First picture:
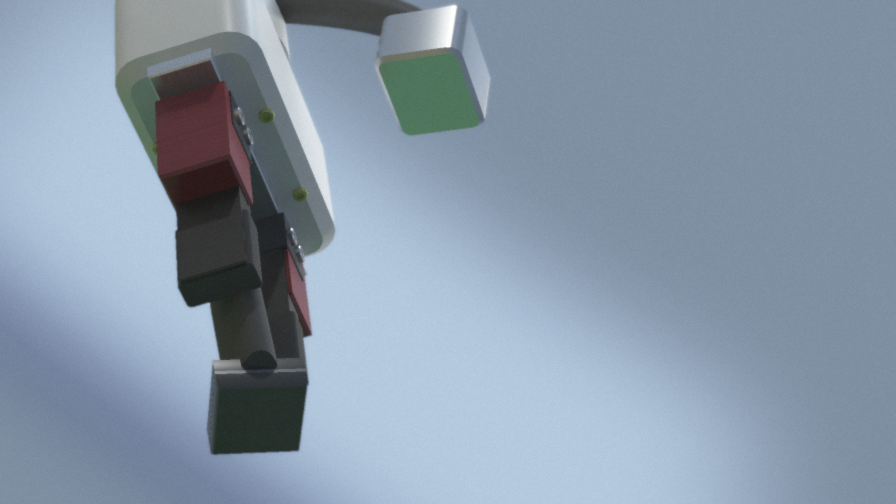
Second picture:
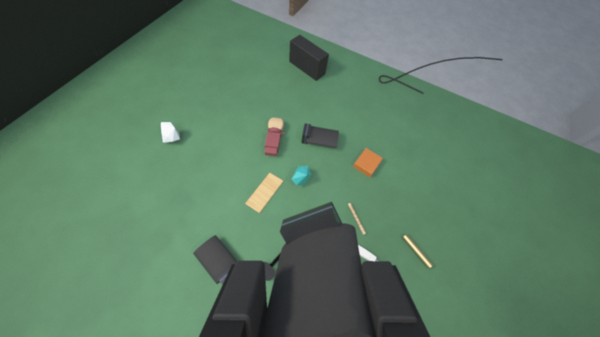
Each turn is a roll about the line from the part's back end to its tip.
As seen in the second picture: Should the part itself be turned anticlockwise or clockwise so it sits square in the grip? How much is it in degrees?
Clockwise, 24°

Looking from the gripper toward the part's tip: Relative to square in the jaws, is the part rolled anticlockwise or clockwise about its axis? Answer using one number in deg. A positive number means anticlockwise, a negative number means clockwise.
24
